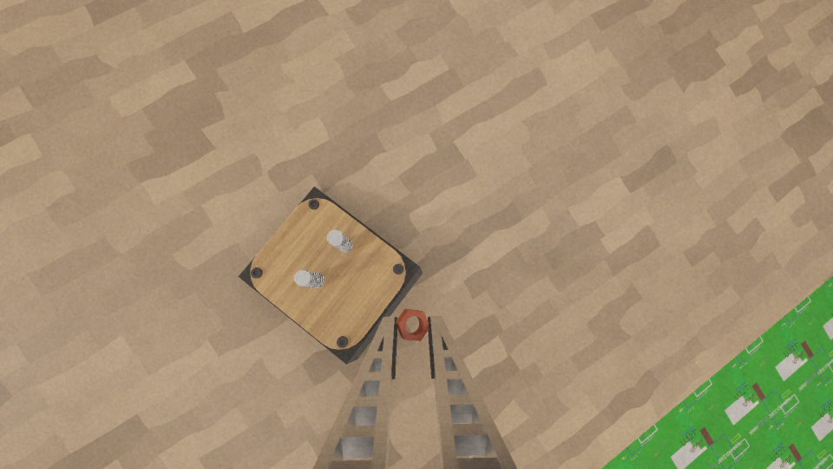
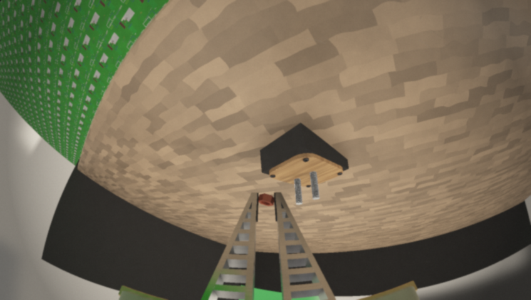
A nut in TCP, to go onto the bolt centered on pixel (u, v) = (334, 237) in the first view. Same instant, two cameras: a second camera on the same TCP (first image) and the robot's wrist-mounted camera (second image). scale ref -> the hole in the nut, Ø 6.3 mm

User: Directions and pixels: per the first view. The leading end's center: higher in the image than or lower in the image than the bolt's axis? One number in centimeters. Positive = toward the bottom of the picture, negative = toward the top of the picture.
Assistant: 3.04
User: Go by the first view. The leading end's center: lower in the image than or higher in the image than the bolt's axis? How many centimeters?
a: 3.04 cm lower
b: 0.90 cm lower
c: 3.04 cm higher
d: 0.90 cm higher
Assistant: a
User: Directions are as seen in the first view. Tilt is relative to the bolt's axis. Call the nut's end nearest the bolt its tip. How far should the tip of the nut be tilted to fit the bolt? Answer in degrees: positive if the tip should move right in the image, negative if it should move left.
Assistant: +16°
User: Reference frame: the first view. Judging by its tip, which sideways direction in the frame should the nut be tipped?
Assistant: Right
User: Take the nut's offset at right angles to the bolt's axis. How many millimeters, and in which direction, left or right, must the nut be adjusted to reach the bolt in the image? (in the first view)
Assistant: 27.4 mm, left
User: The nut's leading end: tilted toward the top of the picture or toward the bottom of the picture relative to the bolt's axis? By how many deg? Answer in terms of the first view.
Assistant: 4° up
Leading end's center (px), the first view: [410, 323]
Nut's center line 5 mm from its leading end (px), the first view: [414, 325]
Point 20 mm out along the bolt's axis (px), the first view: [321, 226]
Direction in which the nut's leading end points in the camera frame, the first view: [-0.28, 0.09, 0.95]
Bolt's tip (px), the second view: [299, 203]
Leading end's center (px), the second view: [267, 196]
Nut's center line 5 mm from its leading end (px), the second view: [265, 203]
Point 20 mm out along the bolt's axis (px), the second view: [300, 227]
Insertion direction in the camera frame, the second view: [-0.02, -0.87, 0.50]
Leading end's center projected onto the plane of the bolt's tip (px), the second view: [267, 194]
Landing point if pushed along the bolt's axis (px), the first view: [410, 323]
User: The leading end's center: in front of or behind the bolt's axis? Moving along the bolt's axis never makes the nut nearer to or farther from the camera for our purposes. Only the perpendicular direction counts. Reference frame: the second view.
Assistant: In front
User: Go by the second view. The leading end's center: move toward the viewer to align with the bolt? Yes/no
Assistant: No
